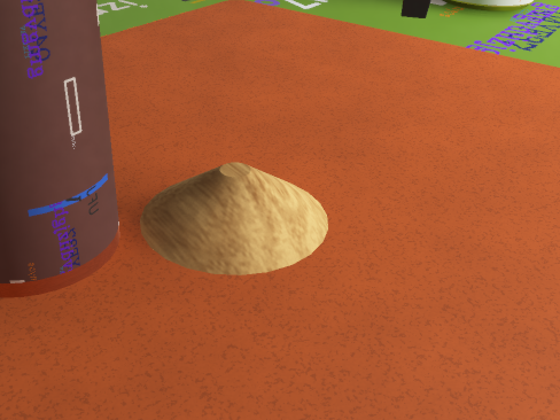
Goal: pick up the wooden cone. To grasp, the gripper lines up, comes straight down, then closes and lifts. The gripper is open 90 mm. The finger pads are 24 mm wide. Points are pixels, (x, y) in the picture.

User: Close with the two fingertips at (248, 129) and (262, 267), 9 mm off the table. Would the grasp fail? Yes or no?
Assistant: Yes
